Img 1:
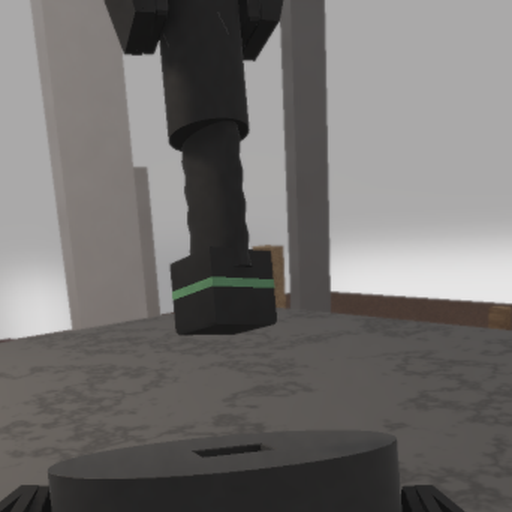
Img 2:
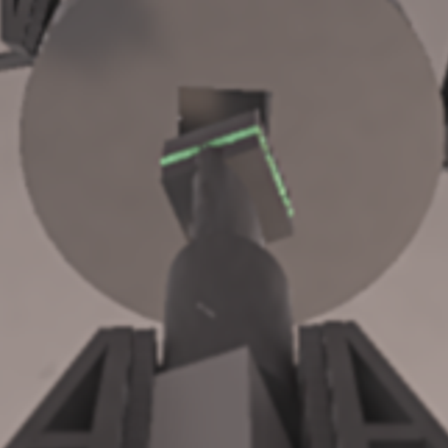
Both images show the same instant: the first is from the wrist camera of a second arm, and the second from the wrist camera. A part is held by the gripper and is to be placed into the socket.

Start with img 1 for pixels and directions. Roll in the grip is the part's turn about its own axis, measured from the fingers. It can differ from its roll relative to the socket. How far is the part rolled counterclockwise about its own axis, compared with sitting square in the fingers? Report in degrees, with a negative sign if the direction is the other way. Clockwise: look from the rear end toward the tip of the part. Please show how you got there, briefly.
Across its tip, its midline runs from (197, 330) to (254, 329)
Square in the fingers, that would run from (192, 331) to (259, 328)
So it's rolled about 19° counterclockwise
Answer: 19
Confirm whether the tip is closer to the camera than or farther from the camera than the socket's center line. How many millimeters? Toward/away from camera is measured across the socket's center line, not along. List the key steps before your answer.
Img 1: tip at (226, 329), socket at (233, 449)
Img 2: tip at (227, 165), socket at (222, 131)
Let g be the gap along the axis, d the offset away from img 1's camera, and s the offset to the right in img 1
s ≈ 0.5 mm
In img 1 it looks 20.9 mm out along the axis: 0.99 g + 0.1 d = 20.9
In img 2 it looks 4.4 mm out along the axis: 0.35 g + 0.9 d - 0.27 s = 4.4
Solving: g = 21.4 mm, d = -3.3 mm
Answer: 3.3 mm closer
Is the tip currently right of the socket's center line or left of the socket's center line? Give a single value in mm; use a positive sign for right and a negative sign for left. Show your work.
Tip at (226, 329), socket at (233, 449)
Gap along the axis ≈ 21.4 mm
Pushed straight in, it lands at (237, 451)
Its miss has a component of 3.0 px right
Scale that way ≈ 5.58 px/mm
Offset = 3.0 / 5.58 = 0.5 mm
Answer: 0.5
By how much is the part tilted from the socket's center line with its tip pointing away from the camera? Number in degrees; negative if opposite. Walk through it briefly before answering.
Tip at (226, 329)
50 mm back along its center line: (200, 41)
If it were straight, that would be at (200, 32)
The difference has a component of 8.0 px farther from the camera
At about 2.72 px/mm, that's 8.0 / 2.72 = 2.9 mm
Its rear end leans asin(2.9 / 50) = 3° that way, so its tip points closer to the camera
Answer: -3
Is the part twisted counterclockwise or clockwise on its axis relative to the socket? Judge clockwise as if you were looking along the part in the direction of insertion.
Counterclockwise
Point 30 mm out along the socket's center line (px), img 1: (219, 282)
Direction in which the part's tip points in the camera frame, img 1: [0.09, 1.00, 0.02]
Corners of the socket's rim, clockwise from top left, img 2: (180, 87), (270, 91), (264, 175), (176, 171)
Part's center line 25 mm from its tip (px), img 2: (228, 257)
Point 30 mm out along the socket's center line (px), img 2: (226, 214)
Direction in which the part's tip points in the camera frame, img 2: [-0.03, -0.46, 0.89]
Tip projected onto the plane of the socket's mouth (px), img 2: (224, 111)
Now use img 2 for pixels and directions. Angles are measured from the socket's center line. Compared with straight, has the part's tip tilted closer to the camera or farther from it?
Closer to the camera.
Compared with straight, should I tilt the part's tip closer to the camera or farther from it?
Farther from the camera.
